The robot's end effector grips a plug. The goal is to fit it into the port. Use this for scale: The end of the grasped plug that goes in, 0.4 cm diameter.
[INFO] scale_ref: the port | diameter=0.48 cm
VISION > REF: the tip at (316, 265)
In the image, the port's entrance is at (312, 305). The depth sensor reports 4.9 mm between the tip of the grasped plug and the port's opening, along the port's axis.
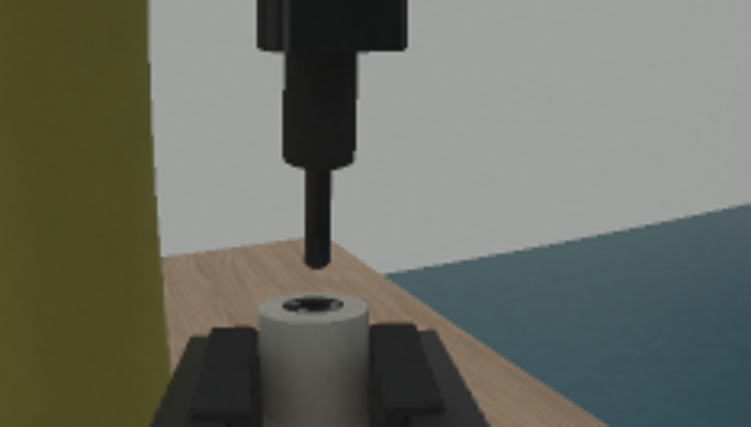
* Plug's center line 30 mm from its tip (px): (320, 80)
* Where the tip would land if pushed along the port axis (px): (317, 296)
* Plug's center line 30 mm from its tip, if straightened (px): (313, 71)
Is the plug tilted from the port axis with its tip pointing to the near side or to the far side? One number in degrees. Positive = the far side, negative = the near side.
14
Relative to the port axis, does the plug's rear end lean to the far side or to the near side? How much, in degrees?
Near side, 14°
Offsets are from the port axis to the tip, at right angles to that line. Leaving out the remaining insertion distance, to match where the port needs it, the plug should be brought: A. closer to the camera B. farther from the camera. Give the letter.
A
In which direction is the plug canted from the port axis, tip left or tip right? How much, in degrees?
Left, 2°
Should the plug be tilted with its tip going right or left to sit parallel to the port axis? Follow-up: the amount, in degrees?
Right, 2°
